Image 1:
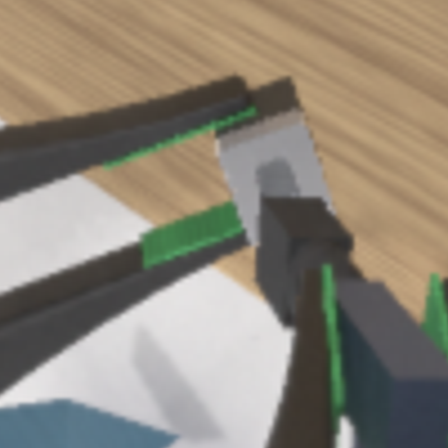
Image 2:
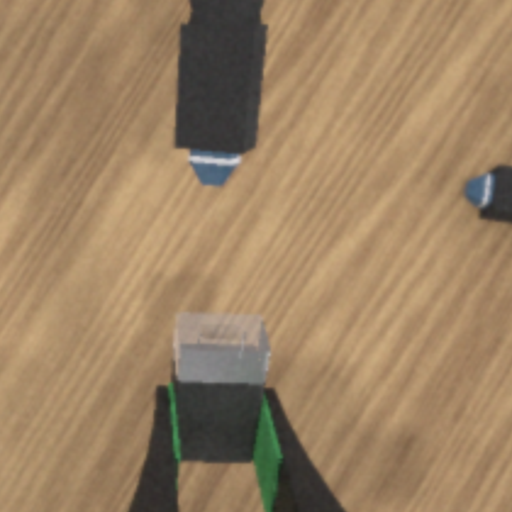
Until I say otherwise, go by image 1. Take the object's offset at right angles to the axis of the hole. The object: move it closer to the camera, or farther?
Farther
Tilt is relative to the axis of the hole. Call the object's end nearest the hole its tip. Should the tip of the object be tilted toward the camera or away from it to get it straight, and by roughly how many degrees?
Toward the camera, 1.6°
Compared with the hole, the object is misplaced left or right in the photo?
Left
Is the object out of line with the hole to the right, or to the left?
left
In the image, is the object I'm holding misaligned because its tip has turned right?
No
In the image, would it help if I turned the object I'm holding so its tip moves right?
Yes
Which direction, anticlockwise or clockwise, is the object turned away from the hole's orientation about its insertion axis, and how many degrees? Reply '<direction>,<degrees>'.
clockwise,23.3
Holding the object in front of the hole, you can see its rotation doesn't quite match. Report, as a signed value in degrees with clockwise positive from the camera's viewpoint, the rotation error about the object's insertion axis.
+23.3 degrees
